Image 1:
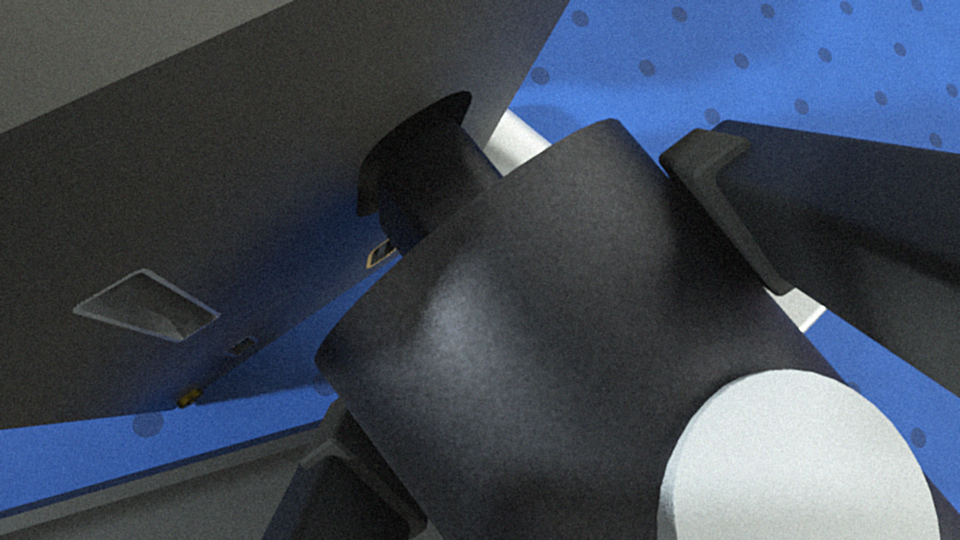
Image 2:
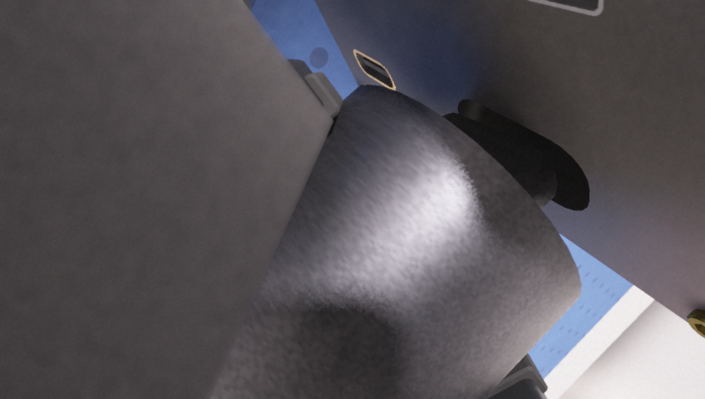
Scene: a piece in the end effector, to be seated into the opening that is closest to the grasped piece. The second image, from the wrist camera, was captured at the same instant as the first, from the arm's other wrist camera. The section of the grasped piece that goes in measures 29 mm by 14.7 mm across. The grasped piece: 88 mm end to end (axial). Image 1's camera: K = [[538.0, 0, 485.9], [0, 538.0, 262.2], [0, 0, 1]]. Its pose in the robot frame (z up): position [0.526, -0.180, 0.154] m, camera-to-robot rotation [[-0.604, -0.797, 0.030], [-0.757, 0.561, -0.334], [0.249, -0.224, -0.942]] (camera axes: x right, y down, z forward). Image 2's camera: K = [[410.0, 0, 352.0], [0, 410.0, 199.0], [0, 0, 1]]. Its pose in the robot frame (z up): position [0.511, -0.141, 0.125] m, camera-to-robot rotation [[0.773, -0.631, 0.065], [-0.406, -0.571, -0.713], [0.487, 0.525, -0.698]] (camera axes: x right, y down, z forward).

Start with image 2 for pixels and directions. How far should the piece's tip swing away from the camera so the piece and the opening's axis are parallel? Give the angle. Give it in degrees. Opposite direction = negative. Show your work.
Tip at (496, 151)
50 mm back along its center line: (316, 323)
If it were straight, that would be at (307, 308)
The difference has a component of 2.4 px toward the camera
At about 0.97 px/mm, that's 2.4 / 0.97 = 2.5 mm
Its rear end leans asin(2.5 / 50) = 3° that way, so its tip points away from the camera
Answer: -3
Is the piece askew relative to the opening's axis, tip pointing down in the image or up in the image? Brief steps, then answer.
Tip at (496, 151)
50 mm back along its center line: (316, 323)
If it were straight, that would be at (307, 308)
The difference has a component of 17.6 px down in the image
At about 5.21 px/mm, that's 17.6 / 5.21 = 3.4 mm
Its rear end leans asin(3.4 / 50) = 4° that way, so its tip points up in the image
Answer: up
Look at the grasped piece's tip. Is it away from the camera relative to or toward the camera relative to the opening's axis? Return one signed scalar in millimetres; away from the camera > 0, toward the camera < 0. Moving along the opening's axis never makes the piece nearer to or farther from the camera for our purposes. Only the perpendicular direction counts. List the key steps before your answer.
Image 2: tip at (496, 151), opening at (515, 152)
Image 1: tip at (415, 179), opening at (409, 161)
Let g be the gap along the axis, d the offset away from image 2's camera, and s the offset downward in image 2
s ≈ -2.7 mm
In image 2 it looks 2.5 mm out along the axis: 0.91 g + 0.41 d + 0.01 s = 2.5
In image 1 it looks -1.0 mm across the axis (right is positive): 0.57 d + 0.82 s = -1.0
Solving: g = 1.8 mm, d = 2.1 mm
Answer: 2.1
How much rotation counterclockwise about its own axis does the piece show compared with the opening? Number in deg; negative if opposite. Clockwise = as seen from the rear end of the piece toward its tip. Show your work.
Across its tip, its midline runs from (449, 129) to (556, 178)
Matched to the opening, that would run from (448, 127) to (556, 180)
So it's rolled about 2° counterclockwise
Answer: 2
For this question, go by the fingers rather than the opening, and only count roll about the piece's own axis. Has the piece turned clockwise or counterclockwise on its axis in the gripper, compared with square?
clockwise
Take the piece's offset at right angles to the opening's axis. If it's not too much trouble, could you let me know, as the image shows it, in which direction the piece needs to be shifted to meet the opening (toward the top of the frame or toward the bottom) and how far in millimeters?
Toward the bottom of the frame, 2.7 mm
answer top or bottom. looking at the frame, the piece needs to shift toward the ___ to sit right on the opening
bottom
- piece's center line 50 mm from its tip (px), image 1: (623, 439)
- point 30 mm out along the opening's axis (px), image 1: (530, 321)
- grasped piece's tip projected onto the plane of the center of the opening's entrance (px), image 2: (503, 145)
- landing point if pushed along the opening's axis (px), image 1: (408, 170)
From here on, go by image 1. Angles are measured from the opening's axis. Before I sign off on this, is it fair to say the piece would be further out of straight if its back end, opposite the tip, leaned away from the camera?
No
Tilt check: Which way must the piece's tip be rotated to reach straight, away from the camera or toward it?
The tip must be rotated 5° toward the camera.
